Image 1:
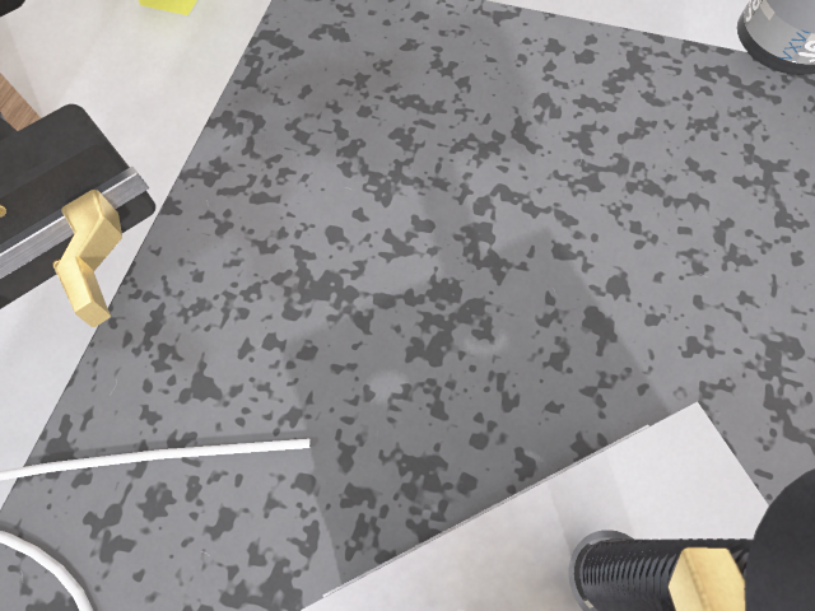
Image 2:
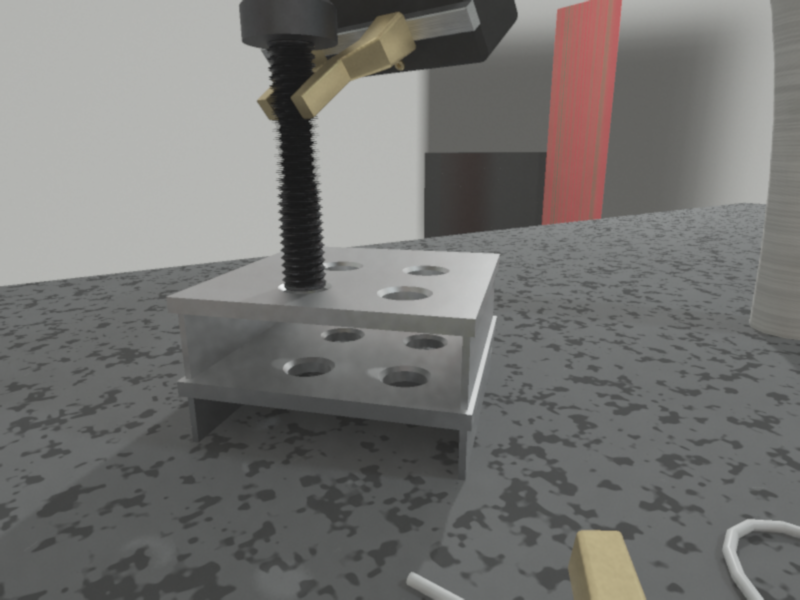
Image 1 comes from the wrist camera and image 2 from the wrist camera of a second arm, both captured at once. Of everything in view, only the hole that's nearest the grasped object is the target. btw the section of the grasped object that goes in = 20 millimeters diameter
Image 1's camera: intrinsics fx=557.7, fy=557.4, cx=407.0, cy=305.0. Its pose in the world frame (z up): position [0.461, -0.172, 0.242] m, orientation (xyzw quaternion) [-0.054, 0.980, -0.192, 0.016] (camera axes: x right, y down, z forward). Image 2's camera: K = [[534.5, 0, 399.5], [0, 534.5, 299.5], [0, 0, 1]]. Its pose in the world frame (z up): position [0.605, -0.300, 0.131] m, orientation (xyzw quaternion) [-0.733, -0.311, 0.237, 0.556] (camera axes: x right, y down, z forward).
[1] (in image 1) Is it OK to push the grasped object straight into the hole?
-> Yes. It's lined up and straight, so guide it straight in.

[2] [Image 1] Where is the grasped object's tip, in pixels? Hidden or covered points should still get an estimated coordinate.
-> (614, 577)

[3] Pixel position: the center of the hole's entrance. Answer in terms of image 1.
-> (613, 577)

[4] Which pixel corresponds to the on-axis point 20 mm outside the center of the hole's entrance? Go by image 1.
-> (640, 583)

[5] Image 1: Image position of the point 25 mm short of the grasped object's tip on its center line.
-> (649, 584)

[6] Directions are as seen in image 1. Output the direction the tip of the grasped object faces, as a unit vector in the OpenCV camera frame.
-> [0.01, 0.39, 0.92]

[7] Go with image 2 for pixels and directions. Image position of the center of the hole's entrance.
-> (305, 286)

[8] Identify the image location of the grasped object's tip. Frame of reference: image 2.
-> (304, 286)

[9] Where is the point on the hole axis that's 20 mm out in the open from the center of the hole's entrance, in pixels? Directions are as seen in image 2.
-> (302, 243)

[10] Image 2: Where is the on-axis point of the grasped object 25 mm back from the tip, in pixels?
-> (301, 231)

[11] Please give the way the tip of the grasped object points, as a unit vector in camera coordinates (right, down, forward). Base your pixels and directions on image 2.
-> [0.01, 0.96, 0.28]

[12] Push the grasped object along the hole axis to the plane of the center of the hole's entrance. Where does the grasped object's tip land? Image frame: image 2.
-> (304, 286)

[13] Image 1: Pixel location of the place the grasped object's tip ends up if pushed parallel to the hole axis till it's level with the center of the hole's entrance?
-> (613, 577)
